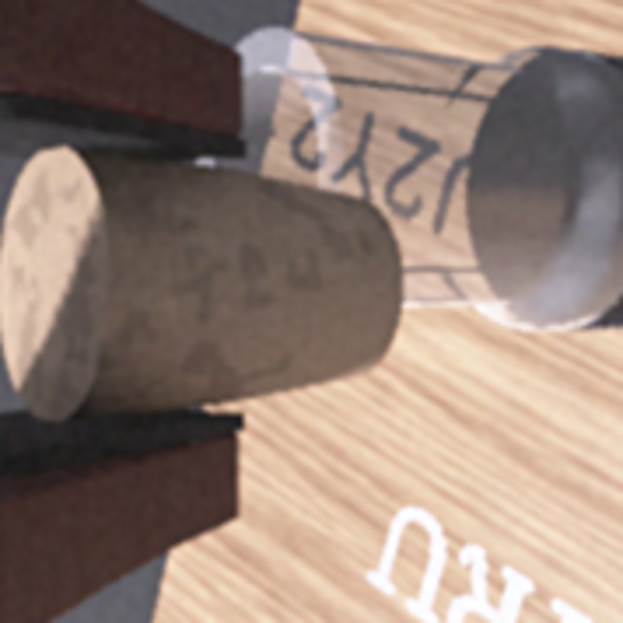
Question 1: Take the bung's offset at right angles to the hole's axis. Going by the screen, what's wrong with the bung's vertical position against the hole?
It's low

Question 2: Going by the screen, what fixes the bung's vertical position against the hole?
Bring it higher

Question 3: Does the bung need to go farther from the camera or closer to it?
Farther from the camera, by 14.0 mm.

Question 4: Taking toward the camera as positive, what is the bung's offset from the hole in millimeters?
14.0 mm

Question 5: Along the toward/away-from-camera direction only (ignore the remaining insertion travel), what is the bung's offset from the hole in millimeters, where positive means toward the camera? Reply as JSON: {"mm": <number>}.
{"mm": 14.0}
